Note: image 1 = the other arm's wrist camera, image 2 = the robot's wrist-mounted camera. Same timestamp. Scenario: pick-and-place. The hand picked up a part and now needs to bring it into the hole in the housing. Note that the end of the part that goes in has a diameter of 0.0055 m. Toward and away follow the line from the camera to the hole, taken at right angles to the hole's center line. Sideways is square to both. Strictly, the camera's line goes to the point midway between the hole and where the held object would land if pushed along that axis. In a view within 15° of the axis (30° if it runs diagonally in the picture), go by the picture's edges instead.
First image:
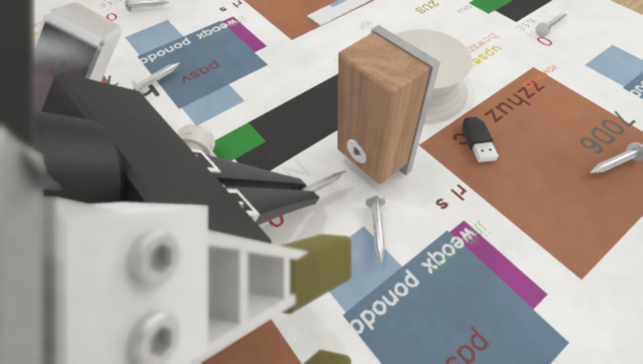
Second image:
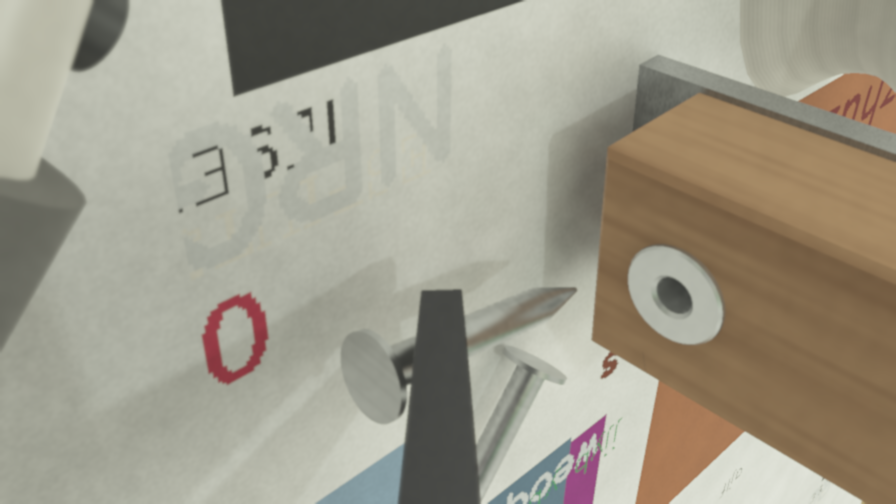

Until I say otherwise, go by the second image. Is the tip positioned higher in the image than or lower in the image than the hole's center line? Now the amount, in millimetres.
higher, 9 mm
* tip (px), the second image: [575, 289]
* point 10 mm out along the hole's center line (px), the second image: [630, 330]
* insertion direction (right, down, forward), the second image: [0.72, -0.43, 0.55]
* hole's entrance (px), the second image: [671, 297]
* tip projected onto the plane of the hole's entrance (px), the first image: [355, 163]
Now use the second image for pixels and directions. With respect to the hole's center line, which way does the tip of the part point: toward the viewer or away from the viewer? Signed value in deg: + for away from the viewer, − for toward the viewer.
8
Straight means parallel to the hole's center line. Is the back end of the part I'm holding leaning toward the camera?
Yes.
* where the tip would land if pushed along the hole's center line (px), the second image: [608, 265]
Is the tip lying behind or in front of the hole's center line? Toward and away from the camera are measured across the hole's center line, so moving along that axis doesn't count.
behind
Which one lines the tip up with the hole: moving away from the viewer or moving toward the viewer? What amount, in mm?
toward, 7 mm
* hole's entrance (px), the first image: [356, 151]
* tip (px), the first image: [345, 171]
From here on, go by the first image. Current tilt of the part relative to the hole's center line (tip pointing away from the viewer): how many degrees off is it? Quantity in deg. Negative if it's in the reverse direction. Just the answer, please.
-7
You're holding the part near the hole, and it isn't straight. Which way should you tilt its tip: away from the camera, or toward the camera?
away
